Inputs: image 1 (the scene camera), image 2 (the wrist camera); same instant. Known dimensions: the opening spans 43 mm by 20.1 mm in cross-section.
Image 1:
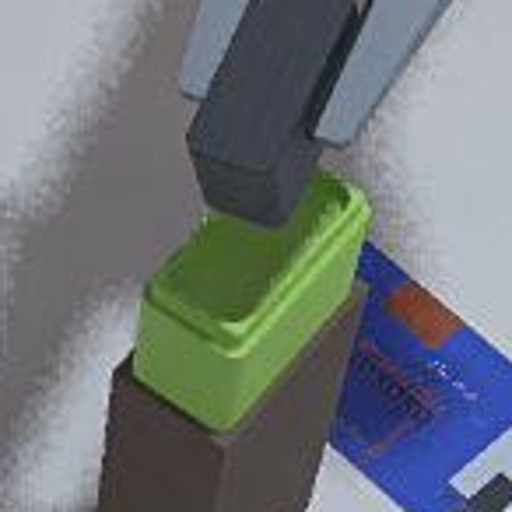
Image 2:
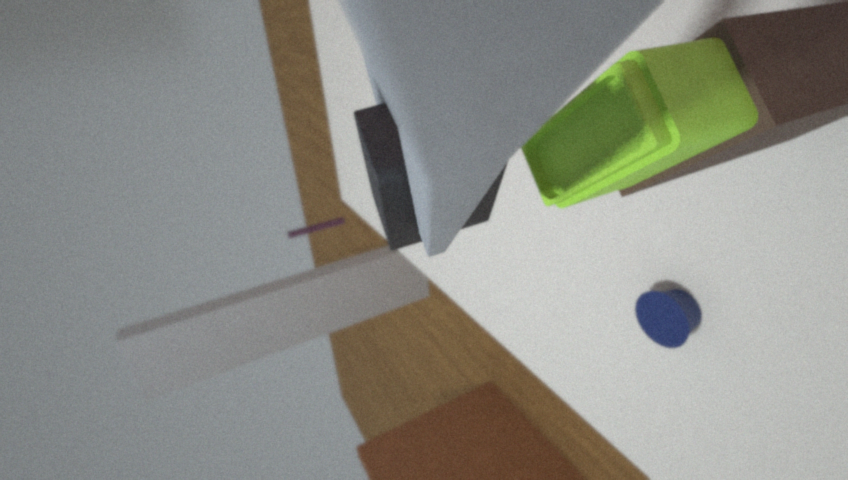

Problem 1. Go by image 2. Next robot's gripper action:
Tilt the held piece's tail end 2° toward the top of the picture and 17° nearer to the camera, pivoting on its leading end. Turn it 12° clockwise, as seen from its tail end. Shift the held piece 2.5 mm toward the bottom of the picture and 3.6 mm further from the camera. Then push it straight in.
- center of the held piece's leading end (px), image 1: [283, 128]
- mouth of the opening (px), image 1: [259, 236]
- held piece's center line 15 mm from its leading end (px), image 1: [276, 96]
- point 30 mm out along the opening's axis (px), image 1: [276, 152]
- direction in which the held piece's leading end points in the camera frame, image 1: [0.26, 0.23, 0.94]
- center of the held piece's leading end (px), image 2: [485, 158]
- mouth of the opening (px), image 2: [575, 145]
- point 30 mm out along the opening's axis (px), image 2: [487, 168]
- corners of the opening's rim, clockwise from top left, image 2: [522, 146], [615, 68], [650, 143], [545, 202]
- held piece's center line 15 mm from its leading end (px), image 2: [427, 175]
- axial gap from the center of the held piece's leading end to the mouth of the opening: 32.4 mm
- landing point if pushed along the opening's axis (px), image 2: [583, 133]
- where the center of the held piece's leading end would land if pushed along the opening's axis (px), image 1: [265, 220]
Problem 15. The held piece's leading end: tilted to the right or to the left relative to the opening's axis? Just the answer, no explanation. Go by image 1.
right
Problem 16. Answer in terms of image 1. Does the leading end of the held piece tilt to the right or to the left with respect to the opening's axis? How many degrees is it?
10° right
